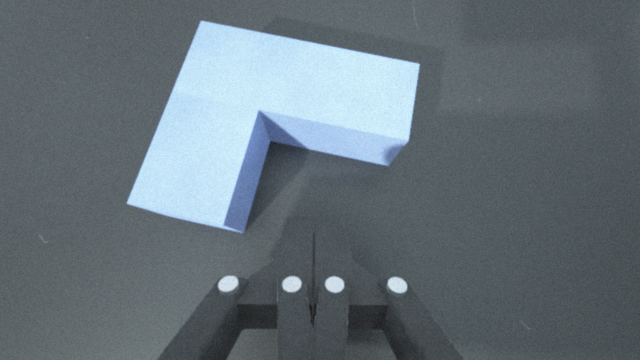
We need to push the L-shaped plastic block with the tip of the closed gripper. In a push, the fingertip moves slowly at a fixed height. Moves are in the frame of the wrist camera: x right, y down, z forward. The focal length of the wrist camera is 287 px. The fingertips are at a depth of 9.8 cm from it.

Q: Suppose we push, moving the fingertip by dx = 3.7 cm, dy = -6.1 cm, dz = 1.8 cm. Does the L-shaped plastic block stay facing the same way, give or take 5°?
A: No

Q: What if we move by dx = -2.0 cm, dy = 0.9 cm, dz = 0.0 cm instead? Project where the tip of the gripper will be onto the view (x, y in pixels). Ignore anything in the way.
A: (256, 253)

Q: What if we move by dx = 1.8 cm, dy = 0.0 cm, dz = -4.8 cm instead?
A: (414, 275)
